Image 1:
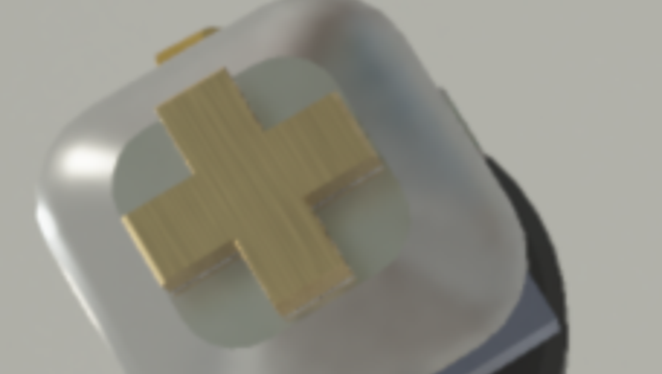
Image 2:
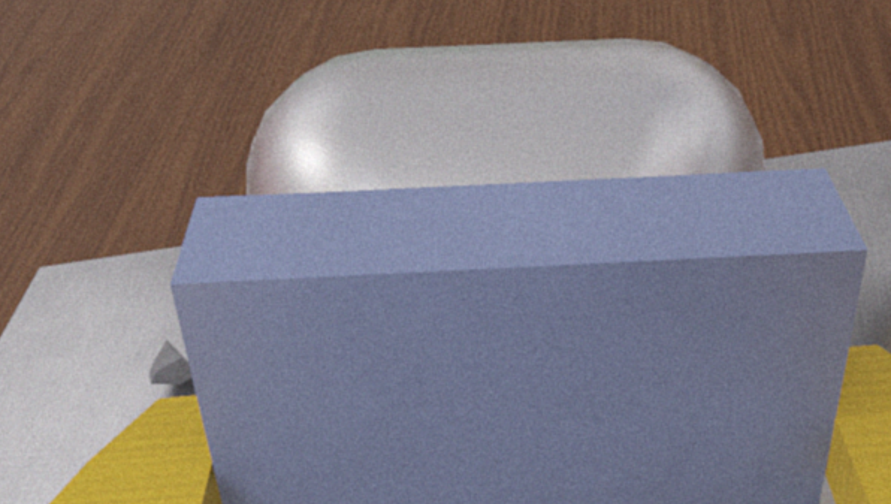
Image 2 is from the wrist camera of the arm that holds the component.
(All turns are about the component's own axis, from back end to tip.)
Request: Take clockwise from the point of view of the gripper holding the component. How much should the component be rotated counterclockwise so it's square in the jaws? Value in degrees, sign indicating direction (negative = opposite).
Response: 2

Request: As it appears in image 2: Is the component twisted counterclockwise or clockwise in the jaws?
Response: Clockwise

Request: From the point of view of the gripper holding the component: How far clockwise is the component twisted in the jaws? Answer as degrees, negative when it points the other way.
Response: 2
